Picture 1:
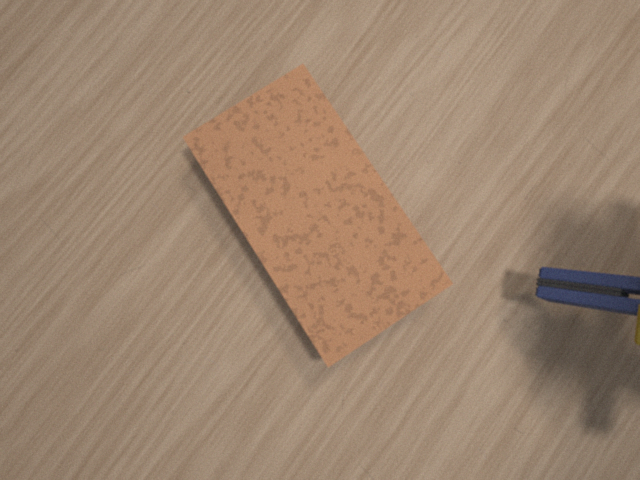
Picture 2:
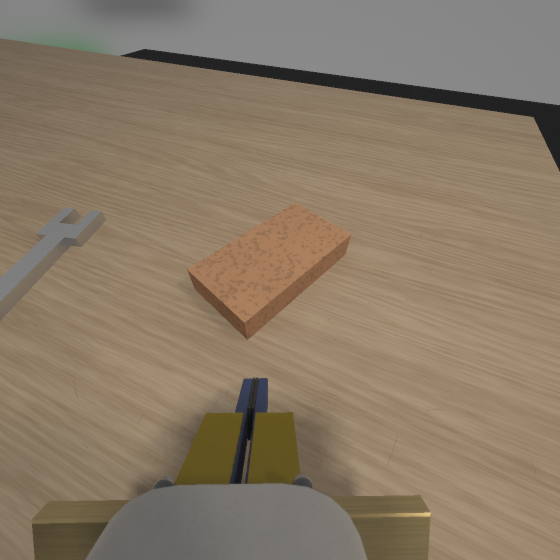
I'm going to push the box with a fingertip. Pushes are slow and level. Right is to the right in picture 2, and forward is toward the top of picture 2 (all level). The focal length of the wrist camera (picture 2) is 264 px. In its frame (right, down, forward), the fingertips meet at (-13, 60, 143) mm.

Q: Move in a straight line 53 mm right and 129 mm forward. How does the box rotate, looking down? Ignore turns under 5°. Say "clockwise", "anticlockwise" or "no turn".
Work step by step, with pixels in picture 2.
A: The push goes from (255, 390) to (327, 234).
In picture 2, it goes mostly up.
The center of mass is at (274, 261). Projected to the push's height, it's at (274, 255).
The push's line passes right of the center of mass.
Pushing up, right of the center of mass, turns it counterclockwise.
Answer: anticlockwise

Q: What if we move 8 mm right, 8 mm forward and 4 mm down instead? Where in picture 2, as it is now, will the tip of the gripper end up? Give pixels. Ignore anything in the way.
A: (271, 378)

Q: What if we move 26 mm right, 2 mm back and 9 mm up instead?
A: (305, 389)

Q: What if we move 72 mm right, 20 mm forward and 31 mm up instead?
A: (397, 331)
